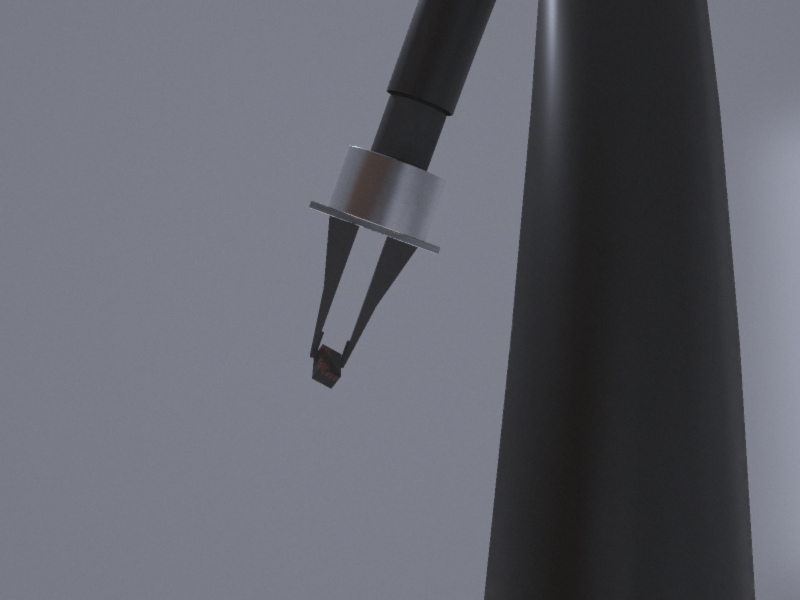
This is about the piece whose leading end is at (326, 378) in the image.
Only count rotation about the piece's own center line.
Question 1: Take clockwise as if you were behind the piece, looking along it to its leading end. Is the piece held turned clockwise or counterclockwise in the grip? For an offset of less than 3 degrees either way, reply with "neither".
Counterclockwise
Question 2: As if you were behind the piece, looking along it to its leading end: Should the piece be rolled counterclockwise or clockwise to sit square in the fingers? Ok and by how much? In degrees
14 degrees clockwise
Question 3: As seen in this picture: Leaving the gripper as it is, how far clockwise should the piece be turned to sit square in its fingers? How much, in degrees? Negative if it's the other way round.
-14
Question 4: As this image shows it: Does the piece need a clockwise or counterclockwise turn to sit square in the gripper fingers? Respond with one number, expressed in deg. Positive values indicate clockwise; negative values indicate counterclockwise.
-14
